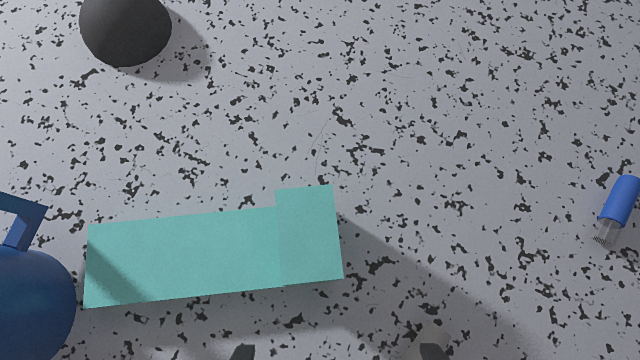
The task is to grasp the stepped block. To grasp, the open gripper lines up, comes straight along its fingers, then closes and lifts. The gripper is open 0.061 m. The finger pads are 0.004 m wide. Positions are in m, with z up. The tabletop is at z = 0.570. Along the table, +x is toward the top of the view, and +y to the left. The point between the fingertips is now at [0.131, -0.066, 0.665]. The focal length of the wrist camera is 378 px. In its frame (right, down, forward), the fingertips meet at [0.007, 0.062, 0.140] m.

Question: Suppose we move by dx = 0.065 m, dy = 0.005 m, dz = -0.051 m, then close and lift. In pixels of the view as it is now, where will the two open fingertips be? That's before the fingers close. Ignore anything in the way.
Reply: [265, 205] and [376, 205]

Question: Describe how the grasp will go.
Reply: It's held firmly, and lifts cleanly.

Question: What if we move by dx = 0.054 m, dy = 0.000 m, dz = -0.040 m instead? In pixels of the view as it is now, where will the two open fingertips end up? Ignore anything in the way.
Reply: [271, 221] and [390, 221]

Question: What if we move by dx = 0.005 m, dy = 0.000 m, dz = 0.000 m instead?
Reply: [255, 333] and [418, 331]

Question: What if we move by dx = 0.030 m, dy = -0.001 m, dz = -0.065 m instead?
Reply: [275, 272] and [384, 271]

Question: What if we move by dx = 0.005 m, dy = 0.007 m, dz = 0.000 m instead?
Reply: [237, 332] and [400, 331]

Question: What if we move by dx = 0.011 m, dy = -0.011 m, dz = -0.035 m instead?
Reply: [289, 311] and [420, 310]

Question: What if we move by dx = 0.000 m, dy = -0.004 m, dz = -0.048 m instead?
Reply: [278, 333] and [401, 332]

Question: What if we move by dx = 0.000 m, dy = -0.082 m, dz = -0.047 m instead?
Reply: [436, 333] and [558, 332]
